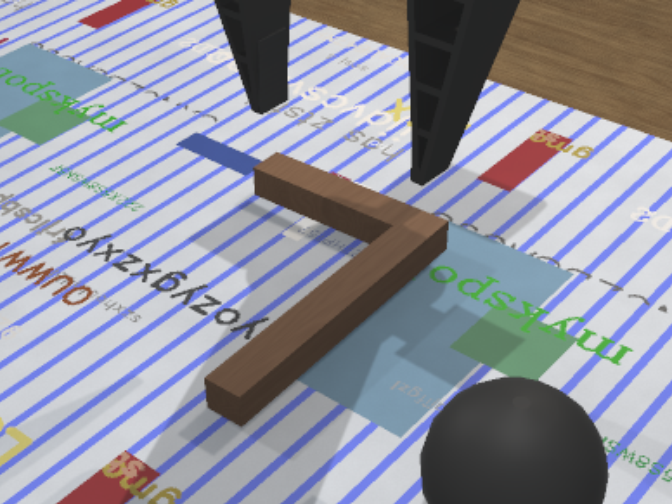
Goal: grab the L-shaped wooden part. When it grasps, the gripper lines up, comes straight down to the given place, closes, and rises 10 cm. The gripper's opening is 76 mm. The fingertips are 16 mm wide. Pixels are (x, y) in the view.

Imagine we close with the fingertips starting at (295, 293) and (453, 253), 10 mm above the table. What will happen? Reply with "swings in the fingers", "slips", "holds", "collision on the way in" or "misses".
holds
